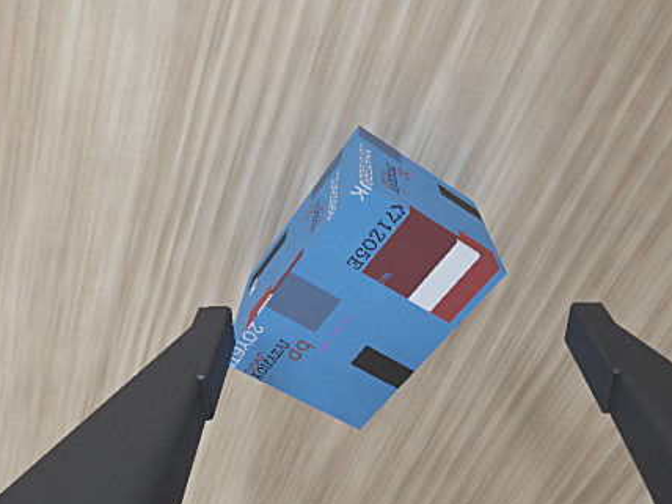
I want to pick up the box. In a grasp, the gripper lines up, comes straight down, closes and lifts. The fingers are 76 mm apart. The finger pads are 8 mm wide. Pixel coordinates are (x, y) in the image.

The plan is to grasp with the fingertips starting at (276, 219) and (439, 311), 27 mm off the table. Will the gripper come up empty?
No
